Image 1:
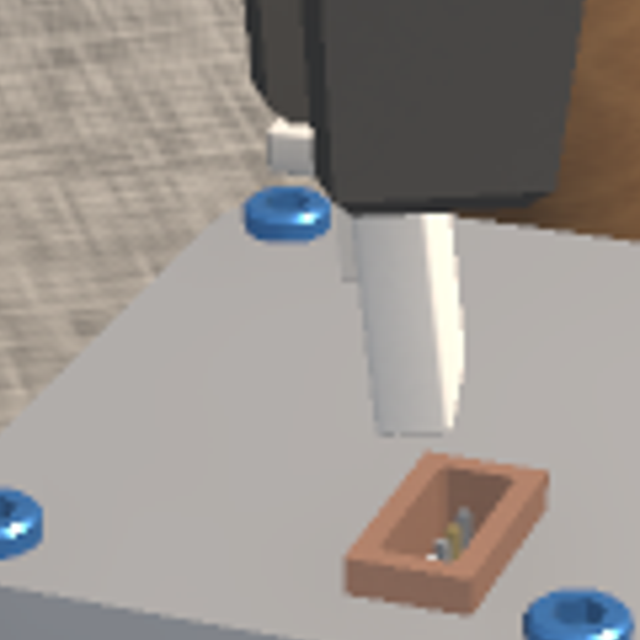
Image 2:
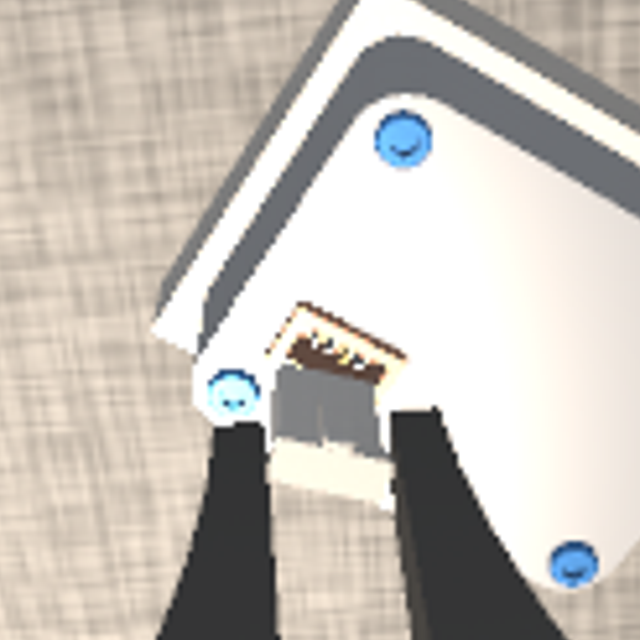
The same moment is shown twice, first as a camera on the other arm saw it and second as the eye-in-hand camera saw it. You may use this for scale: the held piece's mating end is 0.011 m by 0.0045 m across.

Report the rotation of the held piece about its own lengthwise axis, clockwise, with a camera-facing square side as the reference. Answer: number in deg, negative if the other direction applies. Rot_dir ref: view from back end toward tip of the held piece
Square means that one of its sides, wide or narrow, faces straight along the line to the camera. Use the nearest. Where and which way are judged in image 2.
21
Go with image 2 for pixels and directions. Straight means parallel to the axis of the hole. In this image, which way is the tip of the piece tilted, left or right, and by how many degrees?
Left, 4 degrees
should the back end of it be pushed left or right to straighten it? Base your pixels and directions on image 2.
left
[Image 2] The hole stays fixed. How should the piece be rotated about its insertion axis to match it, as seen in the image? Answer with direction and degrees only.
clockwise 15 degrees
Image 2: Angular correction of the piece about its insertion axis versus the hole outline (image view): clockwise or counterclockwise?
clockwise
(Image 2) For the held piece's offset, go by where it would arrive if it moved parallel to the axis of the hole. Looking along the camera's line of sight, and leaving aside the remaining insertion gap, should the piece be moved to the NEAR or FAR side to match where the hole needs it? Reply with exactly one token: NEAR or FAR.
FAR
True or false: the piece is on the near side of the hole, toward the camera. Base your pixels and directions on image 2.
True
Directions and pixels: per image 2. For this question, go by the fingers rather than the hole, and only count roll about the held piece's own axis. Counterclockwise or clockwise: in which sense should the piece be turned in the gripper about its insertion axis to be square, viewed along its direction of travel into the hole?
Counterclockwise
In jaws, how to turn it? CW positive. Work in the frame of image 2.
-19°
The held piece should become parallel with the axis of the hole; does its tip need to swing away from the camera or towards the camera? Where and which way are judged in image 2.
Towards
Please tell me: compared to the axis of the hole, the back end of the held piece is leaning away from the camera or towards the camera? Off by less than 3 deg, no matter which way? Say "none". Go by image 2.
Towards
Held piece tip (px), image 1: (421, 397)
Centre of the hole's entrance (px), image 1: (447, 513)
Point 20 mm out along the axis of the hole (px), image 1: (447, 214)
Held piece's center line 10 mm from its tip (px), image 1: (404, 242)
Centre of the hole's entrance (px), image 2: (336, 362)
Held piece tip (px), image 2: (321, 389)
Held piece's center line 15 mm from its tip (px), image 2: (328, 454)
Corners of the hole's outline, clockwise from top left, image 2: (305, 324), (390, 368), (367, 399), (283, 356)
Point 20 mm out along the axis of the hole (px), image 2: (335, 459)
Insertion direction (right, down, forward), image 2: [0.04, -0.55, 0.84]
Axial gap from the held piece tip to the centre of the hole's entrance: 8.9 mm
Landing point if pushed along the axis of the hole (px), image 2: (322, 348)
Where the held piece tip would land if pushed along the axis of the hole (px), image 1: (422, 528)
